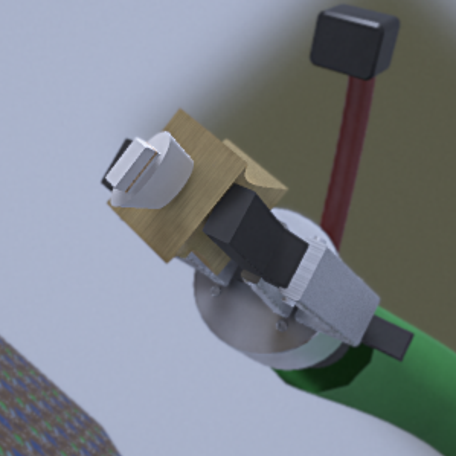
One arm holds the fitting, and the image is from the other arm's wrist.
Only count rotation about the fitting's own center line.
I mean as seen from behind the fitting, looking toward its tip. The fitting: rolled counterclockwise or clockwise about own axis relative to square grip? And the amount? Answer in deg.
16 deg counterclockwise
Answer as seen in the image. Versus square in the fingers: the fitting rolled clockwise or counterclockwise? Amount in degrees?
16 deg clockwise
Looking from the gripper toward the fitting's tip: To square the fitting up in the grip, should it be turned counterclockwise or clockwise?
Clockwise
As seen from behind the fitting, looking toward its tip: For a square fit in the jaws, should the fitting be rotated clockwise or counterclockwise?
Clockwise
